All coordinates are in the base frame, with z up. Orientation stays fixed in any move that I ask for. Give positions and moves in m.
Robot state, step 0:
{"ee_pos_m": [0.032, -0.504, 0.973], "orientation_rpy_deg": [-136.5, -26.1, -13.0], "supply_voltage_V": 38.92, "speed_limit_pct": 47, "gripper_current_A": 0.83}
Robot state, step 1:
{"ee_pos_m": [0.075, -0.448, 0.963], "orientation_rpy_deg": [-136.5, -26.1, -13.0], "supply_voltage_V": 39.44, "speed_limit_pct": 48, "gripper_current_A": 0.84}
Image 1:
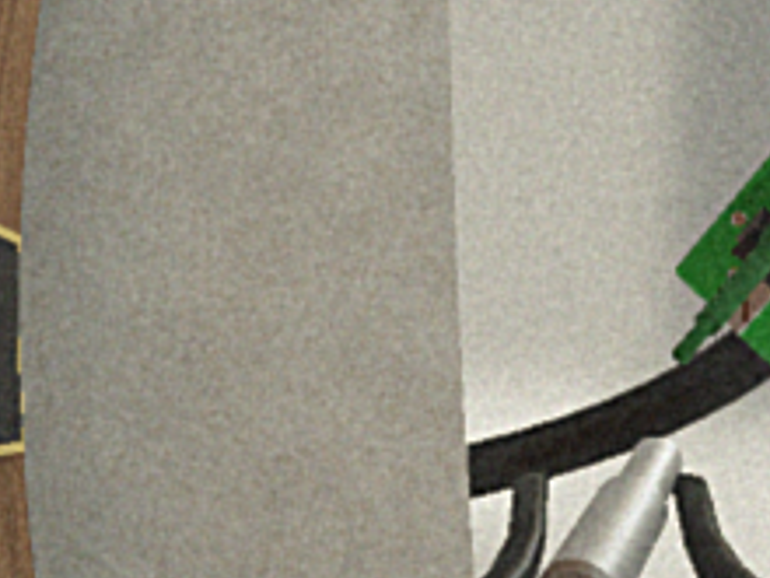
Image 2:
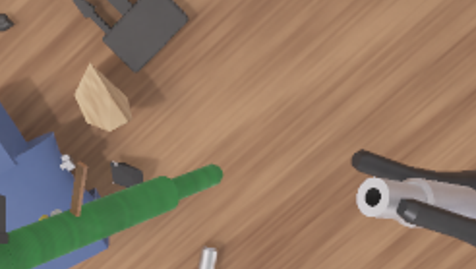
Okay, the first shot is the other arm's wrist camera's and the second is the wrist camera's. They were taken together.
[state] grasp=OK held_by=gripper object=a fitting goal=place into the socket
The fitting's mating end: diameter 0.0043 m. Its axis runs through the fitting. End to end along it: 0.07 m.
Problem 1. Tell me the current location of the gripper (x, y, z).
[0.075, -0.448, 0.963]
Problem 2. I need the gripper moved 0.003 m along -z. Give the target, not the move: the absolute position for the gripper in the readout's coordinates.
[0.075, -0.448, 0.960]
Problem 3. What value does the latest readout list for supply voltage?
39.44 V
